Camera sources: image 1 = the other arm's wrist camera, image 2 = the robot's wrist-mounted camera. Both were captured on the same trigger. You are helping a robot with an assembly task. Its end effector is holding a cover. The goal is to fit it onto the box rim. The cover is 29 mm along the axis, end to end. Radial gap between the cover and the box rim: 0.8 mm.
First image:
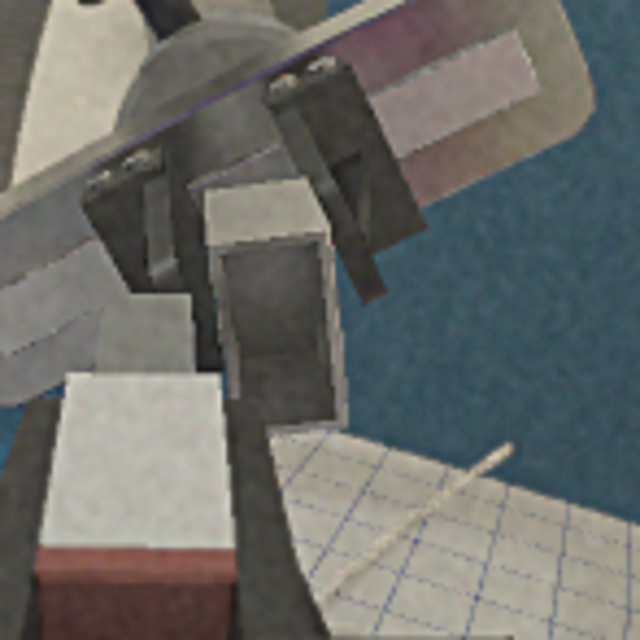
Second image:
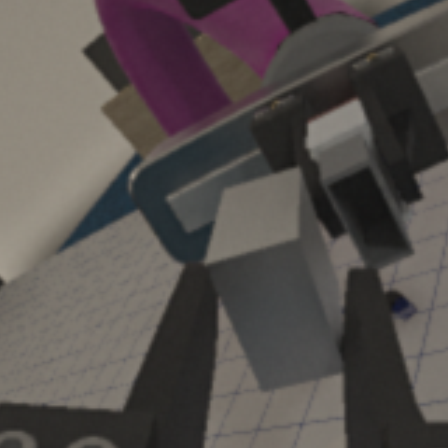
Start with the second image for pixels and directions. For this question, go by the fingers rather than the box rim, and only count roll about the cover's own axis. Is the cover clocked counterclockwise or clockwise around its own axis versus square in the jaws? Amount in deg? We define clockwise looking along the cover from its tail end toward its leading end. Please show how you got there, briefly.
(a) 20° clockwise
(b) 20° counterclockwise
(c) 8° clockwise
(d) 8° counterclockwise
Across its leading end, its midline runs from x=247, y=247 to x=320, y=226
Square in the fingers, that would run from x=245, y=236 to x=321, y=238
So it's rolled about 20° counterclockwise
Answer: b
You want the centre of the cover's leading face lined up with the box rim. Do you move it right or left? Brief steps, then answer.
Leading end at x=283, y=237, box rim at x=369, y=218
Gap along the axis ≈ 1.7 mm
Pushed straight on, it lands at x=283, y=234
Its miss has a component of 85.9 px left
Scale that way ≈ 5.03 px/mm
Offset = 85.9 / 5.03 = 17.1 mm
Answer: right
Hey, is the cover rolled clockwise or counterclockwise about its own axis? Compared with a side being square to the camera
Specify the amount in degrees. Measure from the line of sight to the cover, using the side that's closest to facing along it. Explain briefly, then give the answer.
Across its leading end, its midline runs from x=247, y=247 to x=320, y=226
Square to the camera, that would run from x=245, y=235 to x=321, y=239
So it's rolled about 21° counterclockwise
Answer: 21° counterclockwise
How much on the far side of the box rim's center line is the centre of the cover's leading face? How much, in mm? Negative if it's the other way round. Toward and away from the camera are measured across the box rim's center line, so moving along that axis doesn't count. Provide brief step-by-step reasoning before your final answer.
The second image: leading end at x=283, y=237, box rim at x=369, y=218
The first image: leading end at x=281, y=339, box rim at x=147, y=375
Let g be the gap along the axis, d the offset away from the second image's camera, and s the offset to the right in the second image
s ≈ -17.1 mm
In the second image it looks 0.1 mm out along the axis: 0.34 g + 0.92 d + 0.18 s = 0.1
In the first image it looks 5.2 mm out along the axis: 0.48 g - 0.79 d - 0.38 s = 5.2
Solving: g = 1.9 mm, d = 2.8 mm
Answer: 2.8
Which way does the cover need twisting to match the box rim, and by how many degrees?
Counterclockwise, 10°
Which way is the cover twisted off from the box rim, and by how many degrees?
Clockwise, 10°
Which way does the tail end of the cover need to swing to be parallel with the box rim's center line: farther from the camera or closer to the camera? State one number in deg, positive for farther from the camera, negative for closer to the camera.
-6
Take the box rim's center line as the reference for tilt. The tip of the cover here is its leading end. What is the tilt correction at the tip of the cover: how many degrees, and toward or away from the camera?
6° away from the camera
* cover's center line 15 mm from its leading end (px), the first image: x=273, y=301
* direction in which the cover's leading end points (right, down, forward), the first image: [-0.07, 0.45, -0.89]
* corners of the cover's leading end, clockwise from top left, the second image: x=224, y=188, x=299, y=166, x=338, y=282, x=269, y=301
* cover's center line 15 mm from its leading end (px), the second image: x=281, y=275
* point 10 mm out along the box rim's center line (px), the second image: x=373, y=236
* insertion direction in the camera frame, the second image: [0.05, -0.46, 0.89]
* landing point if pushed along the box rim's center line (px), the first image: x=282, y=345
